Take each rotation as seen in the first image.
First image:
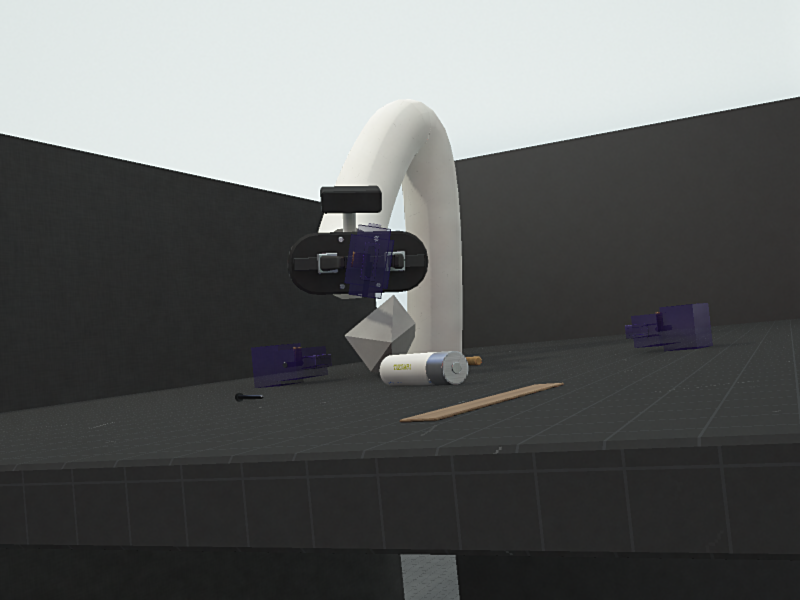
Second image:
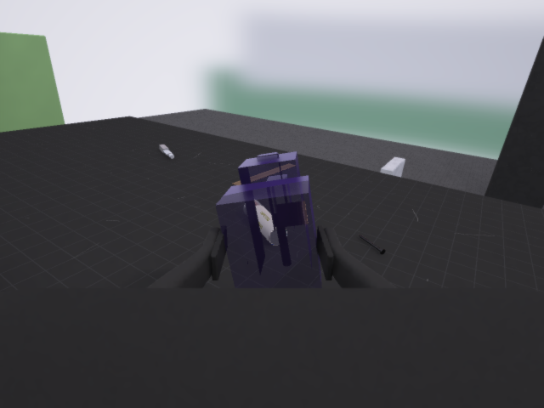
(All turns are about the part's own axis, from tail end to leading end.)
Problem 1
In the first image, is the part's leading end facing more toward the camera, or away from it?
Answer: toward
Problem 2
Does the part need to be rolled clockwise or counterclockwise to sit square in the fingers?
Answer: counterclockwise
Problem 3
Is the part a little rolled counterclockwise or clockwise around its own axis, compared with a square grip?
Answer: clockwise
